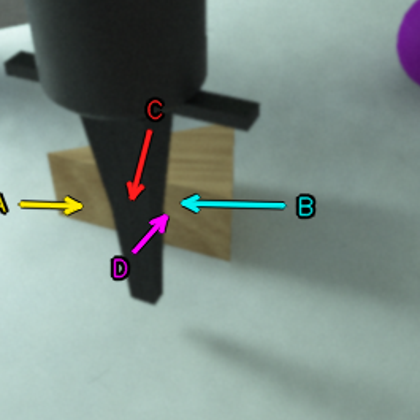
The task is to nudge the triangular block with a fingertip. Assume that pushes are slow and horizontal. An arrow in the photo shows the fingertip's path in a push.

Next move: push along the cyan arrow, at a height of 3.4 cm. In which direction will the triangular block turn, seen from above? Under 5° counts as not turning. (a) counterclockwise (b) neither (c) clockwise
c
